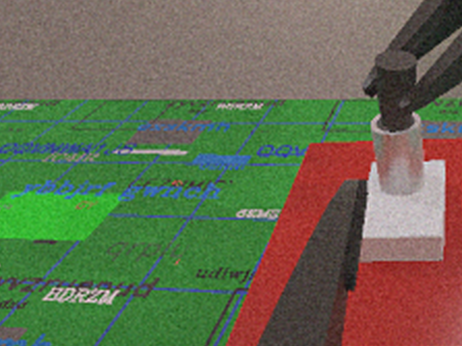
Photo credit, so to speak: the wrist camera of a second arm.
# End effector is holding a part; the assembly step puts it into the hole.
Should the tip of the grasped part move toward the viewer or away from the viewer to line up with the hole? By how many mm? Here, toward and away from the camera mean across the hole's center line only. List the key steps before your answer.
Tip at (396, 121), hole at (395, 122)
Gap along the axis ≈ 0.8 mm
Pushed straight in, it lands at (396, 122)
Its miss has a component of 0.9 px toward the viewer
Scale that way ≈ 1.25 px/mm
Offset = 0.9 / 1.25 = 0.7 mm
Answer: away, 0.7 mm
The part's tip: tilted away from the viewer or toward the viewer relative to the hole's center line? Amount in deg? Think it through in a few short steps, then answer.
If it were straight, the part would be seen about 61° from end-on
It's seen about 57° from end-on
Its upper end leans 61 - 57 = 4° toward the viewer, so its tip points away from the viewer
Answer: away, 4 deg
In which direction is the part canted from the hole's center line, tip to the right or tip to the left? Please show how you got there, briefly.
Tip at (396, 121)
20 mm back along its center line: (395, 74)
If it were straight, that would be at (390, 73)
The difference has a component of 4.9 px to the right
At about 2.72 px/mm, that's 4.9 / 2.72 = 1.8 mm
Its upper end leans asin(1.8 / 20) = 5° that way, so its tip points to the left
Answer: left
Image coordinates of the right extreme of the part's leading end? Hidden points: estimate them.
(411, 120)
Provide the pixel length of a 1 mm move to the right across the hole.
2.5
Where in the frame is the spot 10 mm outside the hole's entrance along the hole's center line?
(393, 99)
